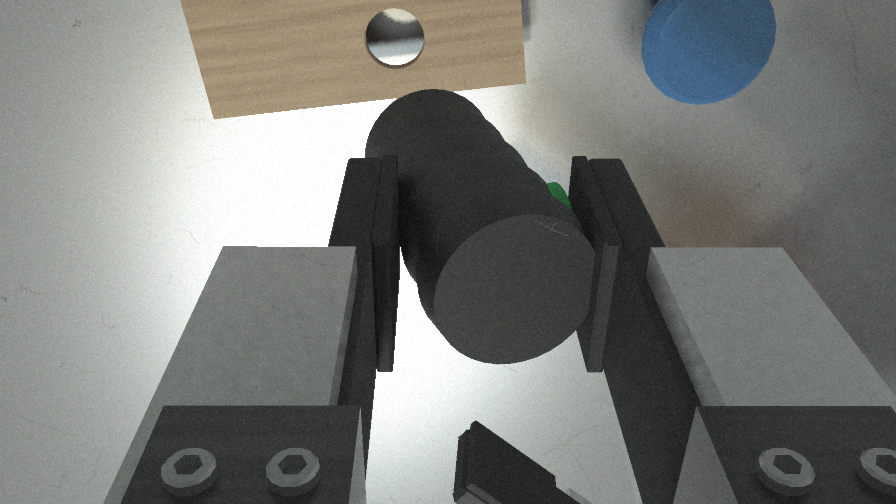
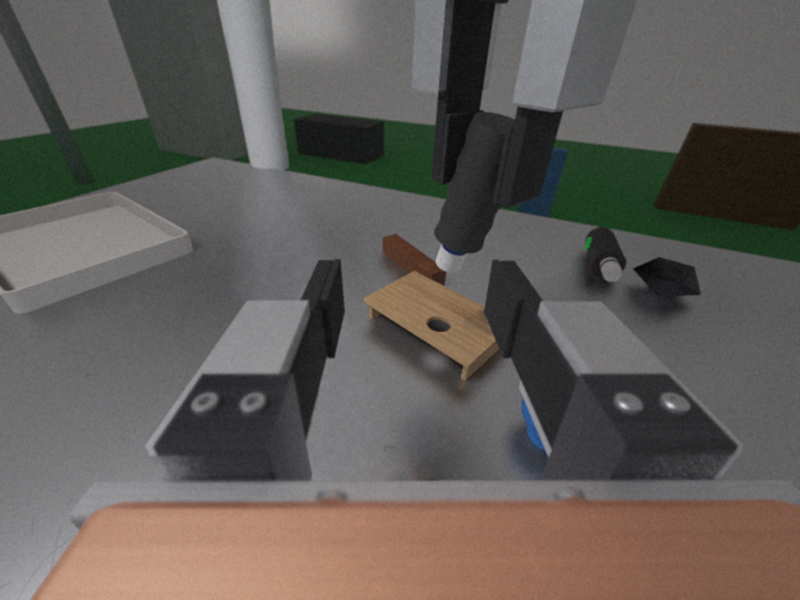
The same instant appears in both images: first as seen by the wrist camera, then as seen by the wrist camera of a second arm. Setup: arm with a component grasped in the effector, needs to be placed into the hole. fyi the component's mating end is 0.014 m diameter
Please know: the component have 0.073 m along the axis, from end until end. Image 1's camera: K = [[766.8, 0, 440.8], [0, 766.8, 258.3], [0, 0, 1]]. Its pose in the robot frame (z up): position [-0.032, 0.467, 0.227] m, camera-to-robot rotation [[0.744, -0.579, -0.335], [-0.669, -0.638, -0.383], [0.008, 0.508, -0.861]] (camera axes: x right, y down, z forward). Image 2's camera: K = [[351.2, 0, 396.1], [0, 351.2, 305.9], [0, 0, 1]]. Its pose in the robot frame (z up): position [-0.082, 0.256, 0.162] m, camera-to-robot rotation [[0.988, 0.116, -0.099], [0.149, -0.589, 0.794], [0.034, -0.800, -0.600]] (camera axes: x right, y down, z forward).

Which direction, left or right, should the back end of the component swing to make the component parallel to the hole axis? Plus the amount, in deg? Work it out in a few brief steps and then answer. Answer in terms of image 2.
Leading end at [448, 264]
50 mm back along its center line: [482, 178]
If it were straight, that would be at [461, 169]
The difference has a component of 21.7 px right
At about 2.24 px/mm, that's 21.7 / 2.24 = 9.7 mm
Its back end leans asin(9.7 / 50) = 11° that way, so its leading end points left
Answer: Left, 11 degrees
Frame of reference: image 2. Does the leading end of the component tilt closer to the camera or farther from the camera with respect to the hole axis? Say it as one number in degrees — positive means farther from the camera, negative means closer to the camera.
7
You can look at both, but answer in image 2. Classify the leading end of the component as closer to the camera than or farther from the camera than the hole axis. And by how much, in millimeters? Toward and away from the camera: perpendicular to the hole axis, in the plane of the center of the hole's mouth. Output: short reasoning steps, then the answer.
Image 2: leading end at [448, 264], hole at [439, 323]
Image 1: leading end at [411, 124], hole at [394, 39]
Let g be the gap along the axis, d the offset away from image 2's camera, and s the offset to the right in image 2
s ≈ 0.4 mm
In image 2 it looks 32.7 mm out along the axis: 0.78 g + 0.63 d = 32.7
In image 1 it looks 17.1 mm out along the axis: 0.26 g - 0.6 d - 0.76 s = 17.1
Solving: g = 48.4 mm, d = -8.0 mm
Answer: Closer, 8.0 mm
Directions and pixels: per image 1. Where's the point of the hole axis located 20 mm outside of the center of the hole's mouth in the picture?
[391, 60]
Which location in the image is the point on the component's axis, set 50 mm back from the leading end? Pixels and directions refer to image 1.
[472, 221]
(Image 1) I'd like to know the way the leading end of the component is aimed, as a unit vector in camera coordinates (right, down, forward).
[-0.24, -0.47, 0.85]
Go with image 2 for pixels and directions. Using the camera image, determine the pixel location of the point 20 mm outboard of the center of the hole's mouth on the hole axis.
[442, 298]
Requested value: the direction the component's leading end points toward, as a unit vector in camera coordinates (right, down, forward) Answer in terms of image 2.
[-0.20, 0.68, 0.71]
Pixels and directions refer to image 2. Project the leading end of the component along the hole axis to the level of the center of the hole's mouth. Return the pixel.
[438, 331]
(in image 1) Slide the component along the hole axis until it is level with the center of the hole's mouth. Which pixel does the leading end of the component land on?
[415, 61]
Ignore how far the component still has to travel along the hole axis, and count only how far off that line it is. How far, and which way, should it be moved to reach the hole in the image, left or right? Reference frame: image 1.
6.4 mm left
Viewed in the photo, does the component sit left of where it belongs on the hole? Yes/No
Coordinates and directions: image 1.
No
